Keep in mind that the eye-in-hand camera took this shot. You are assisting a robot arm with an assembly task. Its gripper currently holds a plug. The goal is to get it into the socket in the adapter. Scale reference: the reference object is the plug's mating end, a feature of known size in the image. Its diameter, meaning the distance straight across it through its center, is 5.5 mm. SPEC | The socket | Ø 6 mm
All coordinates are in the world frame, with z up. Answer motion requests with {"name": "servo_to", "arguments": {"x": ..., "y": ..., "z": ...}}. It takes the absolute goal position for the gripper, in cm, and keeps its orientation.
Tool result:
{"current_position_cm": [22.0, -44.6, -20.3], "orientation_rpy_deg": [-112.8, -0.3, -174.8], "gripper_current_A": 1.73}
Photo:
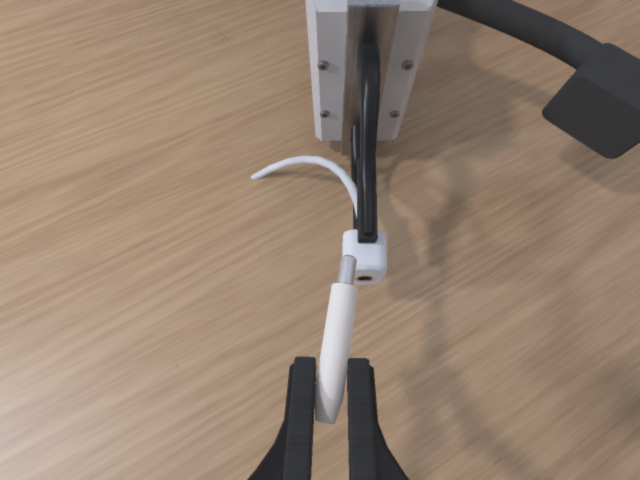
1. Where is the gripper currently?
[22.0, -44.6, -20.3]
